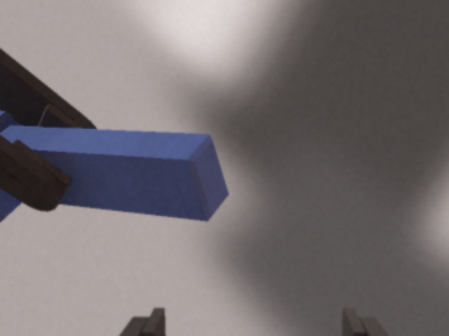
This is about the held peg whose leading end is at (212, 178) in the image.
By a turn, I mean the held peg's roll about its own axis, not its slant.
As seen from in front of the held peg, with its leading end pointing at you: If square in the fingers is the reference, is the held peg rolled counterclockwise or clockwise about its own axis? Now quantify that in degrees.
Clockwise, 7°
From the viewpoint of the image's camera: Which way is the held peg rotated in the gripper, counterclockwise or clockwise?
Clockwise
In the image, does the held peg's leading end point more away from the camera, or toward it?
Toward
